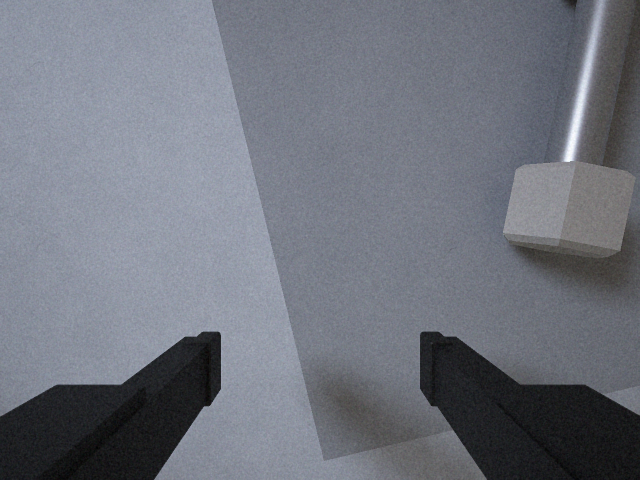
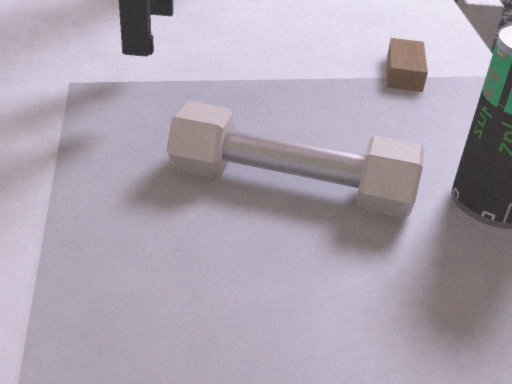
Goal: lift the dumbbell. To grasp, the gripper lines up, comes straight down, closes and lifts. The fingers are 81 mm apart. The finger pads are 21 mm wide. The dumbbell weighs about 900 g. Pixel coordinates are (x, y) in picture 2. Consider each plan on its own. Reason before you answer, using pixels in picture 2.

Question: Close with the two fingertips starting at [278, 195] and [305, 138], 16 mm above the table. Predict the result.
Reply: Way in: clear.
The fingers overlap it by 19 mm from their tips.
Width at the pads: 24 mm
Once gripped, the pads press on it head-on.
Weight: about 900 g
Center of mass: [293, 158], 1 mm horizontally from the middle of where it's gripped
The pads can hold that.
Answer: It's held firmly, and lifts cleanly.

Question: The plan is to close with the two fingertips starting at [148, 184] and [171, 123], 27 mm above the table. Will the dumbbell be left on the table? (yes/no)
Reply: Way in: a finger hits the dumbbell at [186, 102].
Answer: yes

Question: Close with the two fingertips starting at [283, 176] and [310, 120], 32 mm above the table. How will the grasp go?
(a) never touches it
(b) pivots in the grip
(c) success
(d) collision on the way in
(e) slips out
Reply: Way in: clear.
The fingers overlap it by 3 mm from their tips.
They meet a corner or a slope.
That's too steep for friction to hold.
Answer: e

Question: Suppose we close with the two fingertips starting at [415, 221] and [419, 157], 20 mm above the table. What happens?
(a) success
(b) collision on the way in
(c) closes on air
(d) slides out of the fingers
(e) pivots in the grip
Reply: Way in: clear.
The fingers overlap it by 26 mm from their tips.
Width at the pads: 52 mm
Once gripped, the pads press on it head-on.
Weight: about 900 g
Center of mass: [293, 158], 86 mm horizontally from the middle of where it's gripped
That's more twist than the pads can resist.
Answer: e

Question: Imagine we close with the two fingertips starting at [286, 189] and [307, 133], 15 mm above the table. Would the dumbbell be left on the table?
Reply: Way in: clear.
The fingers overlap it by 20 mm from their tips.
Width at the pads: 23 mm
Once gripped, the pads press on it head-on.
Weight: about 900 g
Center of mass: [293, 158], 2 mm horizontally from the middle of where it's gripped
The pads can hold that.
Answer: No.

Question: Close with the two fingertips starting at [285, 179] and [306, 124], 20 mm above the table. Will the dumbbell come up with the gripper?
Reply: Way in: clear.
The fingers overlap it by 15 mm from their tips.
Width at the pads: 24 mm
Once gripped, the pads press on it head-on.
Weight: about 900 g
Center of mass: [293, 158], 1 mm horizontally from the middle of where it's gripped
The pads can hold that.
Answer: Yes.

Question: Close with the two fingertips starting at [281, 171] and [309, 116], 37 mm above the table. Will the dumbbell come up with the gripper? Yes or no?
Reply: Way in: clear.
Between the pads: nothing. They close 2 mm short of it.
Answer: No

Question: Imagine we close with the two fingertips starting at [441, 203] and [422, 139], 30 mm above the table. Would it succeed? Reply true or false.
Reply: Way in: clear.
The fingers overlap it by 16 mm from their tips.
They meet a corner or a slope.
That's too steep for friction to hold.
Answer: false
